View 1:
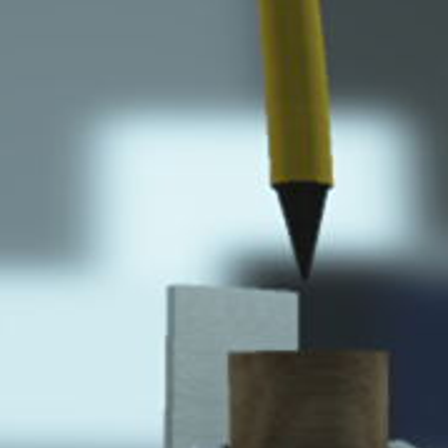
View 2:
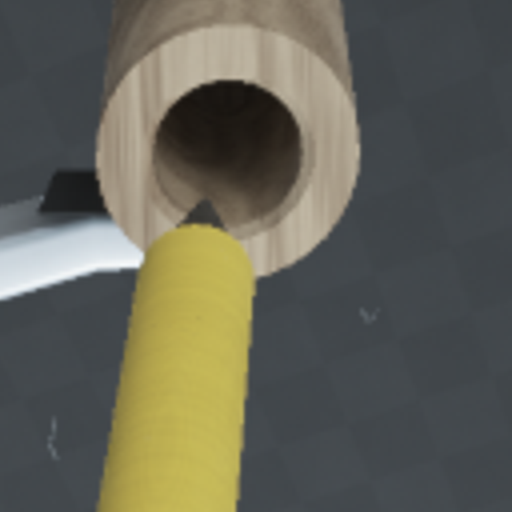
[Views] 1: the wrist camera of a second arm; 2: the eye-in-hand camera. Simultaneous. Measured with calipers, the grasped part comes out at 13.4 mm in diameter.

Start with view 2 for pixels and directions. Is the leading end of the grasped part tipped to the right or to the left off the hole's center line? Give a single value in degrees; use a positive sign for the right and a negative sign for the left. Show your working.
Leading end at (205, 203)
50 mm back along its center line: (178, 421)
If it were straight, that would be at (203, 416)
The difference has a component of 24.7 px to the left
At about 9.67 px/mm, that's 24.7 / 9.67 = 2.6 mm
Its back end leans asin(2.6 / 50) = 3° that way, so its leading end points to the right
Answer: 3
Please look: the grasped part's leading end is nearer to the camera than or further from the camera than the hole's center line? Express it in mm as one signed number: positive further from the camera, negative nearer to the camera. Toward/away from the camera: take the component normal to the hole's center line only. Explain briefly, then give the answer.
View 2: leading end at (205, 203), hole at (227, 159)
View 1: leading end at (304, 280), hole at (308, 351)
Let g be the gap along the axis, d the offset away from view 2's camera, and s the offset to the right in view 2
s ≈ -2.7 mm
In view 2 it looks 4.9 mm out along the axis: 0.4 g + 0.92 d + 0.01 s = 4.9
In view 1 it looks 14.6 mm out along the axis: 1.0 g - 0.01 s = 14.6
Solving: g = 14.6 mm, d = -1.0 mm
Answer: -1.0
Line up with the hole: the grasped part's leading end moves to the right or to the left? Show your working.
Leading end at (205, 203), hole at (227, 159)
Gap along the axis ≈ 14.6 mm
Pushed straight in, it lands at (206, 153)
Its miss has a component of 21.1 px to the left
Scale that way ≈ 7.77 px/mm
Offset = 21.1 / 7.77 = 2.7 mm
Answer: right
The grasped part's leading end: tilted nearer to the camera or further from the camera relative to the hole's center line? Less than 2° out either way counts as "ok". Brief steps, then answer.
Leading end at (205, 203)
50 mm back along its center line: (178, 421)
If it were straight, that would be at (203, 416)
The difference has a component of 4.7 px further from the camera
At about 8.49 px/mm, that's 4.7 / 8.49 = 0.6 mm
Its back end leans asin(0.6 / 50) = 1° that way, so its leading end points nearer to the camera
Answer: ok
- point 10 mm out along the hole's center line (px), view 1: (307, 303)
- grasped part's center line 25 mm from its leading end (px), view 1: (300, 161)
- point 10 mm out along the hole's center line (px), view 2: (227, 193)
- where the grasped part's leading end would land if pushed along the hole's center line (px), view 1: (306, 351)
